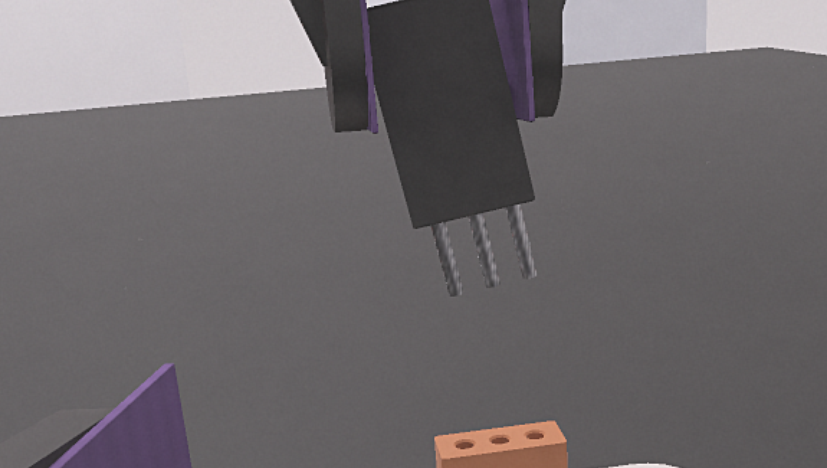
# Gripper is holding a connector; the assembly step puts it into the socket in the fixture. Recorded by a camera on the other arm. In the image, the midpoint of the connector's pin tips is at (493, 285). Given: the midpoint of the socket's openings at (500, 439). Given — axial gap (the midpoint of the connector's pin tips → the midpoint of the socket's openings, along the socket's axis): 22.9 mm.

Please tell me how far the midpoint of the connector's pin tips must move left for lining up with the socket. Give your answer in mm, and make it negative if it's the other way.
0.2

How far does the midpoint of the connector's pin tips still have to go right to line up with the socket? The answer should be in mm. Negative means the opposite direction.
-0.2

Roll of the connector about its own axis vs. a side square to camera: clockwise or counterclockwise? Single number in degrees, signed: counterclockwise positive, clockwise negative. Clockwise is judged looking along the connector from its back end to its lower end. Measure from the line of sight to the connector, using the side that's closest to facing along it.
-2.2

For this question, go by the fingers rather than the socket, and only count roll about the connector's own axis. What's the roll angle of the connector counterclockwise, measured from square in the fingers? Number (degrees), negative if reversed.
-9.2

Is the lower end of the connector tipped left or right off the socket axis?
right

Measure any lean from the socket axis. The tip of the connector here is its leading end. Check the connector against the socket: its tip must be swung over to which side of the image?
Left

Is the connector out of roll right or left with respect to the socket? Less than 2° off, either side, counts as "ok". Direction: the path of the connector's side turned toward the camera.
left

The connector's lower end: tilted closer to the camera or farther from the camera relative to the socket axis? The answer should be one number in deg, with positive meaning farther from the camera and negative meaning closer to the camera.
-1.5

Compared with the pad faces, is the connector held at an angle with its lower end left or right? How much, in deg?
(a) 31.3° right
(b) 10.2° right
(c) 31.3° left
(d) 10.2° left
b

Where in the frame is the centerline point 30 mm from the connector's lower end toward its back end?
(437, 62)

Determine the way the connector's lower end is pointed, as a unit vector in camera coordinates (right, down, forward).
[0.22, 0.92, 0.32]

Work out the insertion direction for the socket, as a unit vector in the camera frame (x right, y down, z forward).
[0.03, 0.94, 0.34]

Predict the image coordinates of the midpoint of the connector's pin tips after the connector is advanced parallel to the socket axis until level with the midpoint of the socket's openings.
(501, 439)

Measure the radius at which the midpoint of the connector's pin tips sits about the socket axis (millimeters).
0.2 mm
